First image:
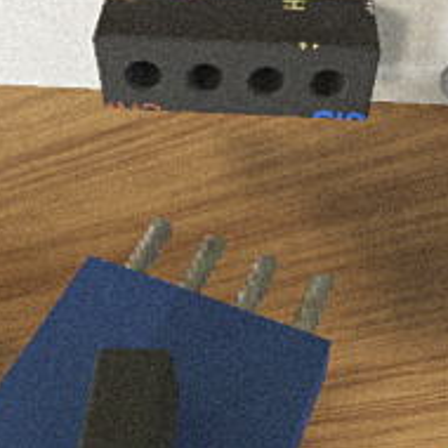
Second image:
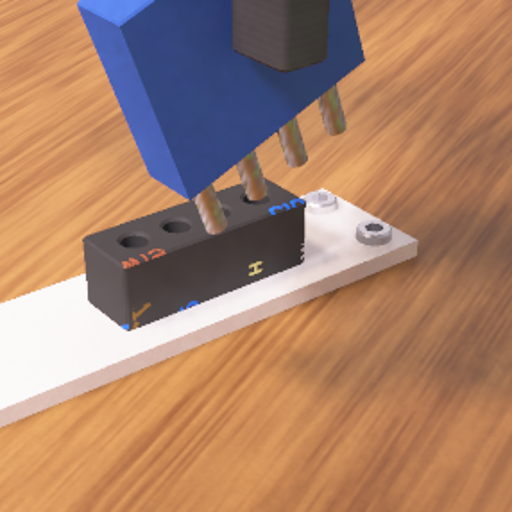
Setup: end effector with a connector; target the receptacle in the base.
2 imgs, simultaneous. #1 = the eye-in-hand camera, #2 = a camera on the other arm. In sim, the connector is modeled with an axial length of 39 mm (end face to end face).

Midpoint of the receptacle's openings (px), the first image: (237, 81)
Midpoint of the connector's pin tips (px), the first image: (241, 251)
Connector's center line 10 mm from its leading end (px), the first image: (210, 309)
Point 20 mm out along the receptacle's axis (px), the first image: (228, 194)
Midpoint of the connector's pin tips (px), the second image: (277, 176)
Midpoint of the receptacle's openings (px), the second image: (197, 217)
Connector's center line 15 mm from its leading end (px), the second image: (250, 93)
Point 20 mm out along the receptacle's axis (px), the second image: (193, 97)
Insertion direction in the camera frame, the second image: [0.00, 0.80, 0.60]
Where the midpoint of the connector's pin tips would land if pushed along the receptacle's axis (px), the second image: (276, 260)
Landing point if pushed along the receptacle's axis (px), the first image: (245, 179)
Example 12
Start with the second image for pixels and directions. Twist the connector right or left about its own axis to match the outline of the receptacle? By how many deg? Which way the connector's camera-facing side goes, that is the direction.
1.5° left
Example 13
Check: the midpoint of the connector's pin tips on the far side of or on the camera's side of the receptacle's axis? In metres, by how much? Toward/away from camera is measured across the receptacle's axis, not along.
0.014 m to the camera's side
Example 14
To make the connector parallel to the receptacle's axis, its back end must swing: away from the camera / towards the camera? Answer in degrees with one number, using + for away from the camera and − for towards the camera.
15.0
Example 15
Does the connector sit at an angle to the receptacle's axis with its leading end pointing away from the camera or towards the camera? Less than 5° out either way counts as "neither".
Away
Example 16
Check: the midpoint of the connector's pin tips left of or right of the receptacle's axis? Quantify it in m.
0.012 m right
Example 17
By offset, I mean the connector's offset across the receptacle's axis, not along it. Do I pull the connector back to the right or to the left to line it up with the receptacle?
left
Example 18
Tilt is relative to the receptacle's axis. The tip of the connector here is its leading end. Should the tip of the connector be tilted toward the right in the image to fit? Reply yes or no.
no
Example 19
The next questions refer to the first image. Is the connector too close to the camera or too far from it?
Too far
